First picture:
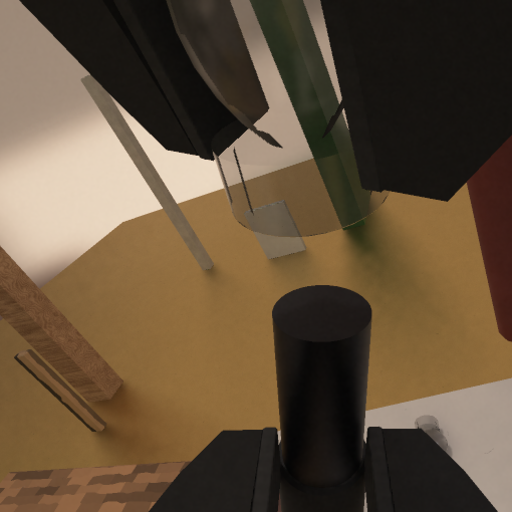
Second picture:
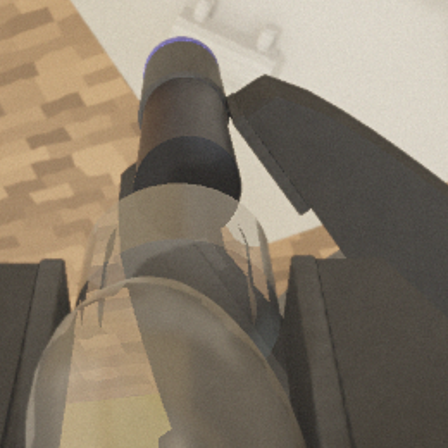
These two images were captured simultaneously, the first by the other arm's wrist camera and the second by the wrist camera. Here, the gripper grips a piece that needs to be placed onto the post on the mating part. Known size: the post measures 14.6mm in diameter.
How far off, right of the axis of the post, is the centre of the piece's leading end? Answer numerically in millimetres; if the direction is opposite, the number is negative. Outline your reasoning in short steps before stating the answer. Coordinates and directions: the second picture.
Leading end at x=177, y=259, post at x=187, y=188
Gap along the axis ≈ 17.6 mm
Pushed straight on, it lands at x=176, y=191
Its miss has a component of 11.5 px left
Scale that way ≈ 7.43 px/mm
Offset = 11.5 / 7.43 = 1.5 mm
Answer: -1.5
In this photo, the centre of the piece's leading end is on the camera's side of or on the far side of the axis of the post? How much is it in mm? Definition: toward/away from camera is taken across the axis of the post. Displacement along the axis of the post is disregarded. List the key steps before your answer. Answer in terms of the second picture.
The second picture: leading end at x=177, y=259, post at x=187, y=188
The first picture: leading end at x=310, y=193, post at x=322, y=310
Let g be the gap along the axis, d the offset away from the second picture's camera, and s the offset to the right in the second picture
s ≈ -1.5 mm
In the second picture it looks 7.3 mm out along the axis: 0.4 g + 0.92 d + 0.02 s = 7.3
In the first picture it looks 14.9 mm out along the axis: 0.83 g - 0.47 d - 0.31 s = 14.9
Solving: g = 17.6 mm, d = 0.3 mm
Answer: far side, 0.3 mm
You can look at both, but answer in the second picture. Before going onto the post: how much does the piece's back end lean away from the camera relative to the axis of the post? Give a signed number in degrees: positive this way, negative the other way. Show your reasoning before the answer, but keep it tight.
Leading end at x=177, y=259
20 mm back along its center line: x=177, y=436
If it were straight, that would be at x=179, y=389
The difference has a component of 51.9 px away from the camera
At about 11.43 px/mm, that's 51.9 / 11.43 = 4.5 mm
Its back end leans asin(4.5 / 20) = 13° that way, so its leading end points towards the camera
Answer: 13
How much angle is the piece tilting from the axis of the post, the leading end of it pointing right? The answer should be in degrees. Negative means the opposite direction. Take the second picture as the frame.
1
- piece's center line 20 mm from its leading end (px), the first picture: x=277, y=10
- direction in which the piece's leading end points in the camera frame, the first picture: [0.13, 0.78, 0.61]
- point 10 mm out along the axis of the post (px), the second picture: x=189, y=223
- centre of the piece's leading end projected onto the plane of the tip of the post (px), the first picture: x=312, y=308
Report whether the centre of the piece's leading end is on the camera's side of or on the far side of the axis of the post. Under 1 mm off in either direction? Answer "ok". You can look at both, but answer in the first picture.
ok
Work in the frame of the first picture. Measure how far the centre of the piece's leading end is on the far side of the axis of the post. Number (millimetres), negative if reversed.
0.6
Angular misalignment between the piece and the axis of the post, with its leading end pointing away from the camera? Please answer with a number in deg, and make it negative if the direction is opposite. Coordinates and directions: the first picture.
10
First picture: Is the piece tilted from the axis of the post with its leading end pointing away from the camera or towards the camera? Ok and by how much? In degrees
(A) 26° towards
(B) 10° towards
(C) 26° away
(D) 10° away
D
